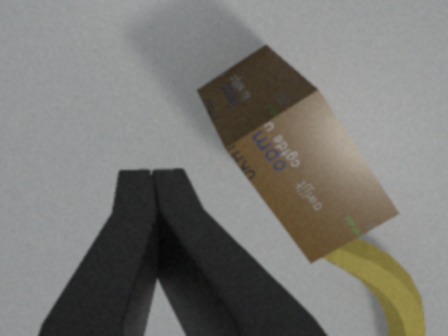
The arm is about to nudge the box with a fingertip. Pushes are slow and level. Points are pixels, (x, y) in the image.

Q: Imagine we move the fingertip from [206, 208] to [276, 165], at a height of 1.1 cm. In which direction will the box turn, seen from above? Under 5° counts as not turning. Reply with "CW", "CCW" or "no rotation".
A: CCW
